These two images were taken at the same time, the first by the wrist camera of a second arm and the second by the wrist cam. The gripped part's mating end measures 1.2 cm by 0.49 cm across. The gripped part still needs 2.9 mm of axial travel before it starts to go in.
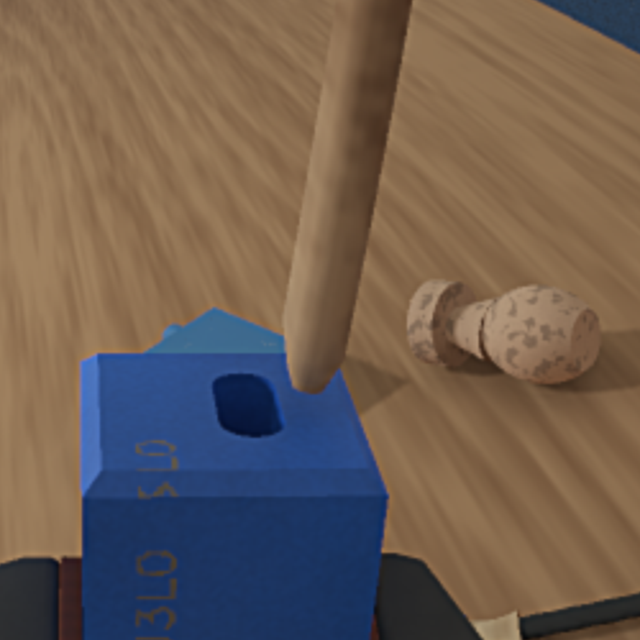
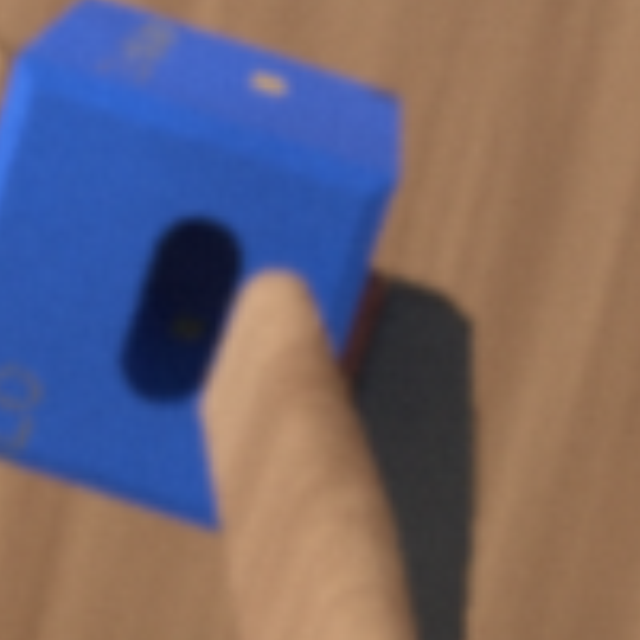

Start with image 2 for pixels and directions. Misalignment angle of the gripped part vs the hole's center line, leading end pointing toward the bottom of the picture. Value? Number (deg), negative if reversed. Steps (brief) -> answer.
Leading end at (255, 345)
50 mm back along its center line: (306, 551)
If it were straight, that would be at (211, 524)
The difference has a component of 27.3 px toward the bottom of the picture
At about 18.95 px/mm, that's 27.3 / 18.95 = 1.4 mm
Its back end leans asin(1.4 / 50) = 2° that way, so its leading end points toward the top of the picture
=> -2
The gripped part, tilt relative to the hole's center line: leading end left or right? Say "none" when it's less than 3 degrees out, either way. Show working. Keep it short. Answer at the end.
Leading end at (255, 345)
50 mm back along its center line: (306, 551)
If it were straight, that would be at (211, 524)
The difference has a component of 95.1 px right
At about 19.5 px/mm, that's 95.1 / 19.5 = 4.9 mm
Its back end leans asin(4.9 / 50) = 6° that way, so its leading end points left
=> left
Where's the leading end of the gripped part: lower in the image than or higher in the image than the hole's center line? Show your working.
Leading end at (255, 345), hole at (181, 311)
Gap along the axis ≈ 2.9 mm
Pushed straight in, it lands at (256, 337)
Its miss has a component of 25.2 px toward the bottom of the picture
Scale that way ≈ 14.78 px/mm
Offset = 25.2 / 14.78 = 1.7 mm
=> lower
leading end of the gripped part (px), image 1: (305, 376)
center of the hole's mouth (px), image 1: (247, 403)
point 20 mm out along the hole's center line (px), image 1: (258, 201)
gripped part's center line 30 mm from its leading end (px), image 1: (362, 63)
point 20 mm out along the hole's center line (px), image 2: (160, 368)
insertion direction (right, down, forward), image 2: [0.06, -0.27, 0.96]
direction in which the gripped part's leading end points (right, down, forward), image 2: [-0.04, -0.30, 0.95]
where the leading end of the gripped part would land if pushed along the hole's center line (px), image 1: (303, 404)
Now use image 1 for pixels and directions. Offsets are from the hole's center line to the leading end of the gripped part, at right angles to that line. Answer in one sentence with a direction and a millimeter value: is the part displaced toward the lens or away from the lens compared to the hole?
It is displaced 0.8 mm away from the lens.
